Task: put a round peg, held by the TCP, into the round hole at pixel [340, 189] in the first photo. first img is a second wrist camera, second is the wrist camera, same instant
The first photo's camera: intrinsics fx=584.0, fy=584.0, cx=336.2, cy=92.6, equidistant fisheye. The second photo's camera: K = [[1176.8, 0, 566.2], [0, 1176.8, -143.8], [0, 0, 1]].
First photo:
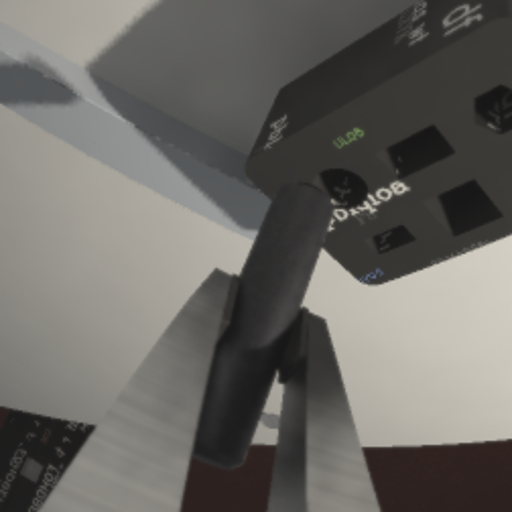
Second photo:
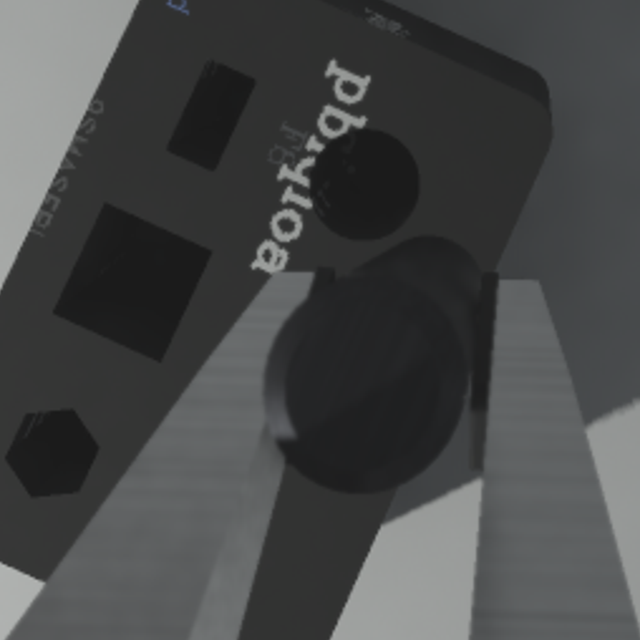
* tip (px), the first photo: (307, 196)
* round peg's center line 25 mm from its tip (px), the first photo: (274, 280)
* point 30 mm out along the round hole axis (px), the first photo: (320, 267)
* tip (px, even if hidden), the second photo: (427, 296)
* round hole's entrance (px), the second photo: (364, 184)
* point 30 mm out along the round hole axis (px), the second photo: (329, 235)
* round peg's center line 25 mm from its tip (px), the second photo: (411, 318)
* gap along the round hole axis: 19.2 mm
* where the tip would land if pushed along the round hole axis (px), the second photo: (439, 257)
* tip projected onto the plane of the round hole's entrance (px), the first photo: (322, 149)
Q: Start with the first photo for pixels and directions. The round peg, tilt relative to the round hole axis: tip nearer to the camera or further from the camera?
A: nearer
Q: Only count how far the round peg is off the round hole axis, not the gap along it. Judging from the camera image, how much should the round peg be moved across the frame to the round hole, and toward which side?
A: 8.2 mm toward the right
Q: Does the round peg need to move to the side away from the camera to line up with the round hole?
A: Yes
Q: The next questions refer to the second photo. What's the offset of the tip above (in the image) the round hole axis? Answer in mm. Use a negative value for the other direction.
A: -10.7
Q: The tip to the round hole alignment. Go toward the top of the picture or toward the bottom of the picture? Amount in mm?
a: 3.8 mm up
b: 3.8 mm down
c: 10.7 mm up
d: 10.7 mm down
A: c
